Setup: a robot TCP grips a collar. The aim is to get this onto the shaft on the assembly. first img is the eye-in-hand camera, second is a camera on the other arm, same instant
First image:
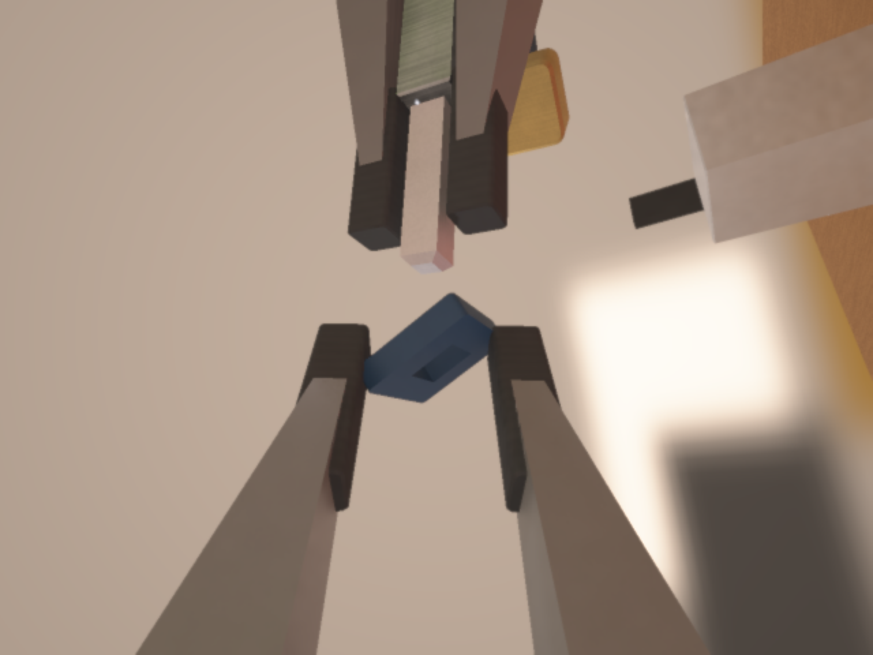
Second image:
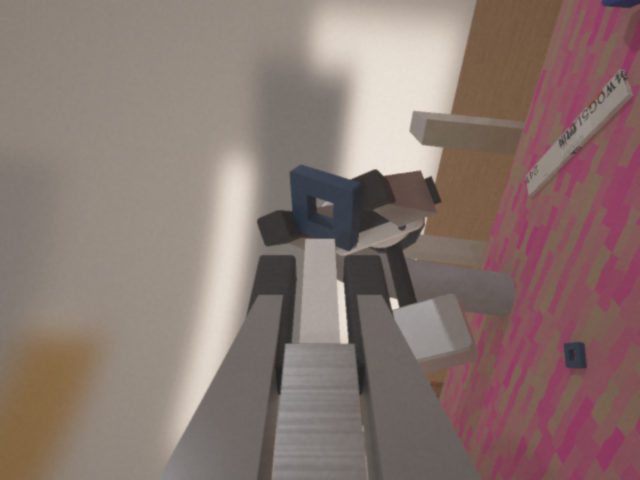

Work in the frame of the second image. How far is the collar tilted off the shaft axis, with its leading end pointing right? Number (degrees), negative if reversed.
-33.8
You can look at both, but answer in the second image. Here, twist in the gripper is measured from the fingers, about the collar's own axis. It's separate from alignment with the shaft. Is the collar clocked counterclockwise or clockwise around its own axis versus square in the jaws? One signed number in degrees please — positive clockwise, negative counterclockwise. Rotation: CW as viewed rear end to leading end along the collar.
-29.8
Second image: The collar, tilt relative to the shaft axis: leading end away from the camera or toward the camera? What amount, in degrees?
Away, 3.9°
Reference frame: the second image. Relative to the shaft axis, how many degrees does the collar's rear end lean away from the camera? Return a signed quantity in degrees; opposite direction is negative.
-3.9
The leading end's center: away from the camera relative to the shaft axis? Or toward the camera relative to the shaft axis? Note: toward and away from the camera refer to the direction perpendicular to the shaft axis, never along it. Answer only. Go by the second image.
Toward
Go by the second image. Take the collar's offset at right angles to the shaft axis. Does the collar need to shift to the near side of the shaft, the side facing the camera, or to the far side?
far
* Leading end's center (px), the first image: x=429, y=342
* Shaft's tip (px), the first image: x=426, y=268
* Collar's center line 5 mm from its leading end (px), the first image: x=440, y=360
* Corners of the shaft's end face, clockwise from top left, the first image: x=410, y=265, x=432, y=262, x=442, y=271, x=421, y=274
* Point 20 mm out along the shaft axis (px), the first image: x=421, y=353
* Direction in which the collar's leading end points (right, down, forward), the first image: [-0.49, -0.76, 0.42]
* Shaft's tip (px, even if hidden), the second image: x=319, y=247
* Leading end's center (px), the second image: x=319, y=212
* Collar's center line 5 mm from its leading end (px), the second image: x=327, y=205
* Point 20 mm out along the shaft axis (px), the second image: x=319, y=215
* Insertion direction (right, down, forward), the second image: [0.00, 0.57, -0.82]
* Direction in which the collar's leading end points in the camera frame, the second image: [-0.56, 0.52, -0.65]
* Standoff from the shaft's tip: 1.7 cm
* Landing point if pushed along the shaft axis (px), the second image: x=319, y=239
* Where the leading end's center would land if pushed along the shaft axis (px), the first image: x=432, y=274
